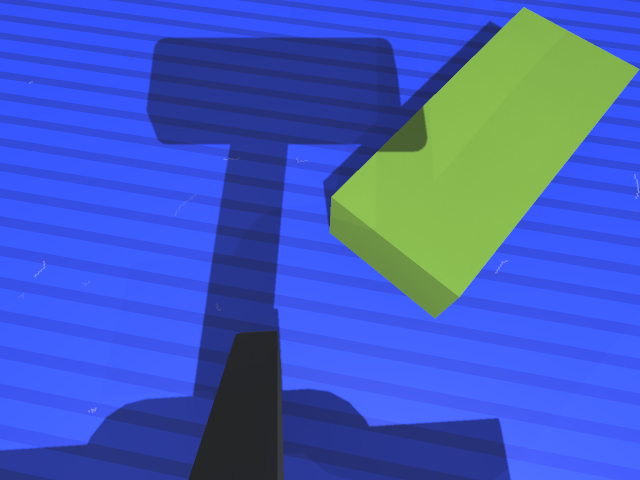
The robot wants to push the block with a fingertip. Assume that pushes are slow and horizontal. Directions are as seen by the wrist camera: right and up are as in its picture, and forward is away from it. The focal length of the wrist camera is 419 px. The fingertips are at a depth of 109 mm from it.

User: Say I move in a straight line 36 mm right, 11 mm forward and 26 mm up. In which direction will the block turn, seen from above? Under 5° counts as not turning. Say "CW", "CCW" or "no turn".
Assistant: no turn

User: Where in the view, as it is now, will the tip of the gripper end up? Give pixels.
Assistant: (390, 241)

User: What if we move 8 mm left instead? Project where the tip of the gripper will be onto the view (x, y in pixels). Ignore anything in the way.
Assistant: (230, 342)

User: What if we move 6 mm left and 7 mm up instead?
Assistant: (234, 317)

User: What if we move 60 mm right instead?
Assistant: (488, 342)
